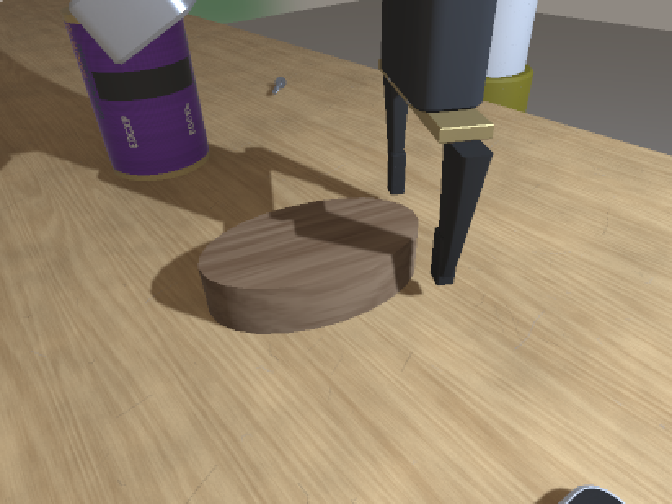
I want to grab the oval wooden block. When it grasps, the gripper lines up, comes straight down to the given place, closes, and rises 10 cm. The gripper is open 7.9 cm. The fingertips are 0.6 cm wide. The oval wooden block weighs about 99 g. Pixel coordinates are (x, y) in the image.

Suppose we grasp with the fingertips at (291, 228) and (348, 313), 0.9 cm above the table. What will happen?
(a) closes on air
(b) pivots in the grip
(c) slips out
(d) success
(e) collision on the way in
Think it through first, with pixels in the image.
Way in: clear.
The fingers overlap it by 1.9 cm from their tips.
Width at the pads: 6.7 cm
Once gripped, the pads press on it head-on.
Weight: about 99 g
Center of mass: (315, 259), 0.1 cm horizontally from the middle of where it's gripped
The pads can hold that.
Answer: d
